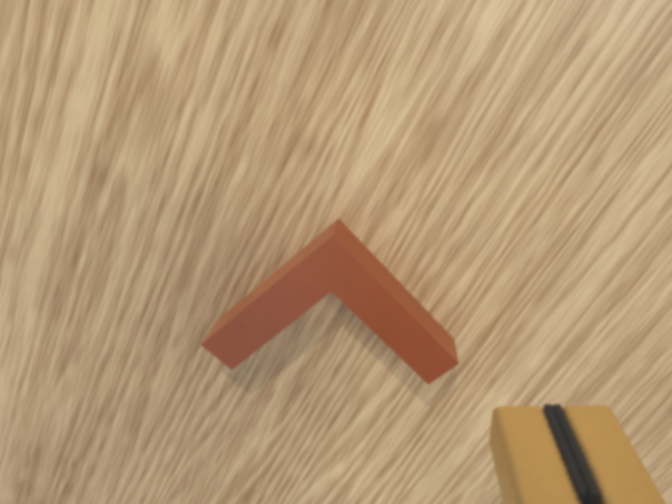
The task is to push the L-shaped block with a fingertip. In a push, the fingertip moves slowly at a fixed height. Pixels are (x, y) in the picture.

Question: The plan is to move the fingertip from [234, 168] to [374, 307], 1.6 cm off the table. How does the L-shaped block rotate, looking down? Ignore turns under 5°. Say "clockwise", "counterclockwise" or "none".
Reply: clockwise
